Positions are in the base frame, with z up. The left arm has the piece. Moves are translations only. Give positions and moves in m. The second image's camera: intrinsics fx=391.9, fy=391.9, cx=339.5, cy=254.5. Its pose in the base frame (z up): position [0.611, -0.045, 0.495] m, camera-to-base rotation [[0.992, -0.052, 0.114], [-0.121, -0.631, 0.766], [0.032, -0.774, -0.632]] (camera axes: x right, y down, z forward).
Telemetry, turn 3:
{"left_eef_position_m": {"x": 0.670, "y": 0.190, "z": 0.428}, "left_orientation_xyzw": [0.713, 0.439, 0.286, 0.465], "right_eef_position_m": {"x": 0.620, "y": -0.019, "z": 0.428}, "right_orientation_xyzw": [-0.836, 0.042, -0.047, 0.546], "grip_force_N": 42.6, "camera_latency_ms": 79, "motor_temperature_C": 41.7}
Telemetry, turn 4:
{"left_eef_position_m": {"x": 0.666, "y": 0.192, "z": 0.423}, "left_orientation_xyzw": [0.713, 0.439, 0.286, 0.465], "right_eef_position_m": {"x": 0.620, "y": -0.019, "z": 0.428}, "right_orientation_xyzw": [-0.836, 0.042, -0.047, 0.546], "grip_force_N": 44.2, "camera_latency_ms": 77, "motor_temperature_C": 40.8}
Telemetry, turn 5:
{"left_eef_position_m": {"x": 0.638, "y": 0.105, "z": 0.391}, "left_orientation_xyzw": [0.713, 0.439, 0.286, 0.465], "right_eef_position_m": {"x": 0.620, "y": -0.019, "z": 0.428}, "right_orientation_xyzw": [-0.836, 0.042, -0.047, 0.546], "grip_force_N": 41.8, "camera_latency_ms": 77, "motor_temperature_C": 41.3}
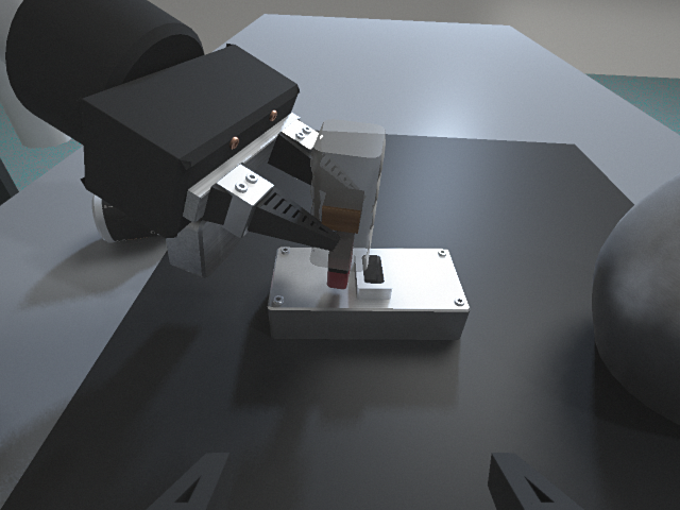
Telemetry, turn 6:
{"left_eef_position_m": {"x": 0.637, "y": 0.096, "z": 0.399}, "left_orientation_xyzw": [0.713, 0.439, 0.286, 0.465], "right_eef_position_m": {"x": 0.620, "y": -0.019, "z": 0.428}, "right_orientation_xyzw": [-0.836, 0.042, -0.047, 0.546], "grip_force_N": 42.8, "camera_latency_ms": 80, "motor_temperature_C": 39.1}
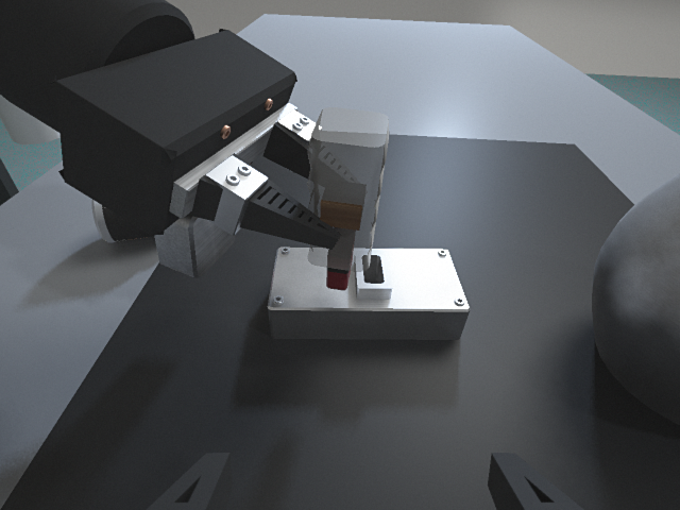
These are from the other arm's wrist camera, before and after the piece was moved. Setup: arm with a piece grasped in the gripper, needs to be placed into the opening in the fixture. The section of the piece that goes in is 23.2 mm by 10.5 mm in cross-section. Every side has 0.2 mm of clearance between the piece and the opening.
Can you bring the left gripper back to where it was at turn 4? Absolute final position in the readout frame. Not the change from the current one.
{"x": 0.666, "y": 0.192, "z": 0.423}
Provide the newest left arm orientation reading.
[0.713, 0.439, 0.286, 0.465]
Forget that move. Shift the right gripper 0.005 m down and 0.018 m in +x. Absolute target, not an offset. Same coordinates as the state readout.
{"x": 0.638, "y": -0.019, "z": 0.423}
